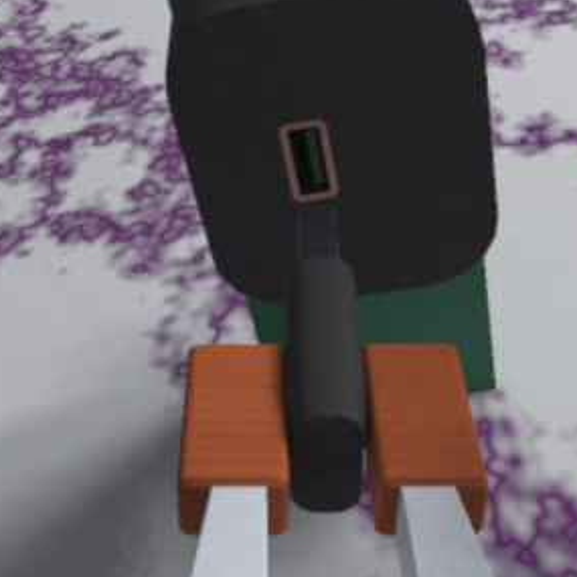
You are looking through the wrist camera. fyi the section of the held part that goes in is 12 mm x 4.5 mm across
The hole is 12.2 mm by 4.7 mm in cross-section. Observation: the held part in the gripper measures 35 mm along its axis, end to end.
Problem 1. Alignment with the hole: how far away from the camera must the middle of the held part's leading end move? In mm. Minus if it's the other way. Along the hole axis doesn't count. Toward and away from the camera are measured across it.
3.0
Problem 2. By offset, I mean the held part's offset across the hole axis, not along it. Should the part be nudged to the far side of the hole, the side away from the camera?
Yes
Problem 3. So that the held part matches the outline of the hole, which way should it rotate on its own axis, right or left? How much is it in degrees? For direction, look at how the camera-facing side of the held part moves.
10° left
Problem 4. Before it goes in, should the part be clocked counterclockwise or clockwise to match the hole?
counterclockwise
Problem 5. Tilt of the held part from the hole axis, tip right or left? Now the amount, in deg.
1° right
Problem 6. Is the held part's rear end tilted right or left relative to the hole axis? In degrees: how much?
1° left
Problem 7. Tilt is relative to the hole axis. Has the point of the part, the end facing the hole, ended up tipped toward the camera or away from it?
Away from it
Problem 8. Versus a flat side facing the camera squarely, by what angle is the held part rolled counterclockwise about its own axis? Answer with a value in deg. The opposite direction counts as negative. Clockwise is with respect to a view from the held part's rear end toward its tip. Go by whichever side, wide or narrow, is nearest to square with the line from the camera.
-4
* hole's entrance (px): (309, 161)
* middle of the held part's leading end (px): (315, 243)
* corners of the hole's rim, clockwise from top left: (286, 130), (318, 125), (331, 191), (299, 196)
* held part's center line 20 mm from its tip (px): (321, 354)
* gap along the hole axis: 20.9 mm
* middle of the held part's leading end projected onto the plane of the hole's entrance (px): (306, 145)
